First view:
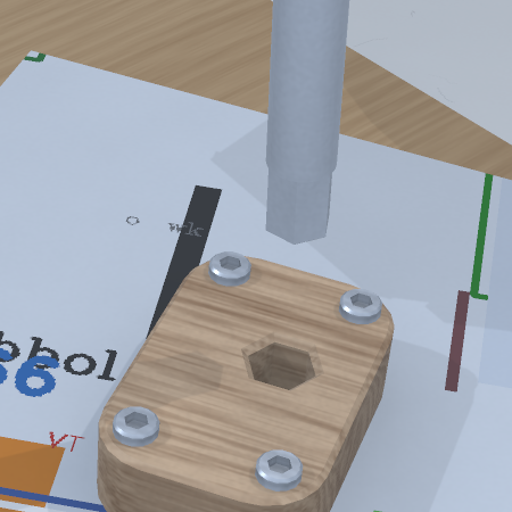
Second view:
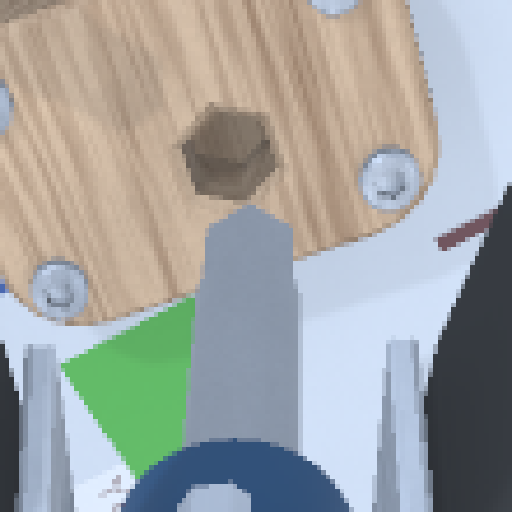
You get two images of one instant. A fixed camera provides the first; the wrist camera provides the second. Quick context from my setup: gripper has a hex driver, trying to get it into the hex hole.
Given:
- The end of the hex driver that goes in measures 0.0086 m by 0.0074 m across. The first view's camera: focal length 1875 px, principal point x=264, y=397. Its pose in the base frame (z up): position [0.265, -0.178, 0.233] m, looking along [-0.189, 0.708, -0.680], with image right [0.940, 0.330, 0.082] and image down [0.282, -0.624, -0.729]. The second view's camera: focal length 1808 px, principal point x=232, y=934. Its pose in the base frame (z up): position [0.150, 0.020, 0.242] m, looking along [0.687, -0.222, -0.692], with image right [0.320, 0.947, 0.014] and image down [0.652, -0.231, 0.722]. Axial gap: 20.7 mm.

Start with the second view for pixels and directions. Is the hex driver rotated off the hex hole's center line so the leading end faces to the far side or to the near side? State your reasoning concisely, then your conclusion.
If it were straight, the hex driver would be seen about 26° from end-on
It's seen about 24° from end-on
Its back end leans 26 - 24 = 2° to the near side, so its leading end points to the far side
Final answer: far side
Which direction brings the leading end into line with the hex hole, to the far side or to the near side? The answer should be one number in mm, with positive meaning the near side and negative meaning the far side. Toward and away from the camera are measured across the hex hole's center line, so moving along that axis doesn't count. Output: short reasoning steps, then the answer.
The second view: leading end at x=250, y=249, hex hole at x=229, y=161
The first view: leading end at x=297, y=226, hex hole at x=282, y=360
Let g be the gap along the axis, d the offset away from the second view's camera, and s the offset to the right in the second view
s ≈ 1.6 mm
In the second view it looks 7.1 mm out along the axis: 0.39 g + 0.92 d - 0.01 s = 7.1
In the first view it looks 16.8 mm out along the axis: 0.75 g - 0.34 d + 0.57 s = 16.8
Solving: g = 20.7 mm, d = -1.0 mm
Final answer: -1.0
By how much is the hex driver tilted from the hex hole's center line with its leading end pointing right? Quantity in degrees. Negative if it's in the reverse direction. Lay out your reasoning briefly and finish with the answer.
Leading end at x=250, y=249
30 mm back along its center line: x=242, y=424
If it were straight, that would be at x=258, y=434
The difference has a component of 16.3 px left
At about 13.4 px/mm, that's 16.3 / 13.4 = 1.2 mm
Its back end leans asin(1.2 / 30) = 2° that way, so its leading end points right
Final answer: 2
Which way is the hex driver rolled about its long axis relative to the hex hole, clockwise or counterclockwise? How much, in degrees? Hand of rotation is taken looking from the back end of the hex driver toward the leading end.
clockwise, 18°
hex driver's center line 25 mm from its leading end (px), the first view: x=307, y=54
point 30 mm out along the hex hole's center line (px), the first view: x=304, y=174
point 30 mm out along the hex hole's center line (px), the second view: x=233, y=315
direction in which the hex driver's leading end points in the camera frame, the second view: [0.03, -0.70, 0.71]
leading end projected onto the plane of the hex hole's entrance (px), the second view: x=245, y=148
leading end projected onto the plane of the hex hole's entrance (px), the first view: x=282, y=350
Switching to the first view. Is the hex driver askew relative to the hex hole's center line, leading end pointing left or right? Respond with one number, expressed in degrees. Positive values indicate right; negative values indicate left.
3
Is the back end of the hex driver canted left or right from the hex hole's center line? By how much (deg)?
left, 3°
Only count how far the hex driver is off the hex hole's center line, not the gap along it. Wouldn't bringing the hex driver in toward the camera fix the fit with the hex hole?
Yes
